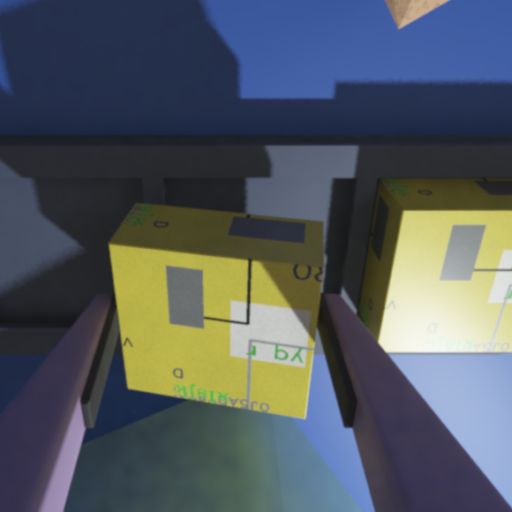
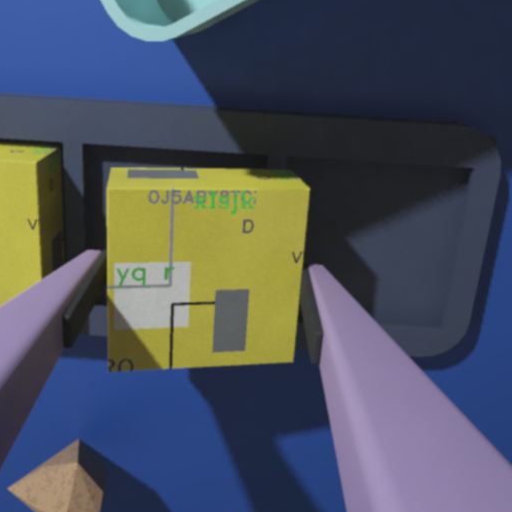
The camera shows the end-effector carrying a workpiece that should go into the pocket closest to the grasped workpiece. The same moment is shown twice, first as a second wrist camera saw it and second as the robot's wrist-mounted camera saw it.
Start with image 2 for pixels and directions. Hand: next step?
Tilt the workpiece's rear end 10° left and 4° away from the camera, pivoting on its leading end. Shift the workpiece 9.4 mm left and 2.9 mm away from the camera. Then push it straight in.
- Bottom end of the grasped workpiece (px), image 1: (226, 285)
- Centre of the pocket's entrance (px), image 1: (256, 259)
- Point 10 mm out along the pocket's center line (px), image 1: (259, 278)
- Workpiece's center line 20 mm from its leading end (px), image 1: (212, 336)
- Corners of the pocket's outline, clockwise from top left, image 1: (162, 178), (357, 178), (336, 327), (170, 327)
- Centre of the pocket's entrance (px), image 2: (172, 235)
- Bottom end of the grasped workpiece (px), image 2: (199, 251)
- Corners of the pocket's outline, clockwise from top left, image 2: (82, 143), (268, 155), (255, 319), (86, 308)
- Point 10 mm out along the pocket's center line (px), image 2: (168, 248)
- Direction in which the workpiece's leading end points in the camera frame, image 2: [-0.17, -0.26, 0.95]
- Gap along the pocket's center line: 12.5 mm
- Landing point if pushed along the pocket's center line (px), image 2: (203, 235)
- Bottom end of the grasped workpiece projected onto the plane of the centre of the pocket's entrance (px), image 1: (225, 260)
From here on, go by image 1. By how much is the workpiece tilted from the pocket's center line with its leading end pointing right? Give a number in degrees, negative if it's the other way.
11
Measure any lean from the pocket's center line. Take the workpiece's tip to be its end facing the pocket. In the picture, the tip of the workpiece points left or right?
right
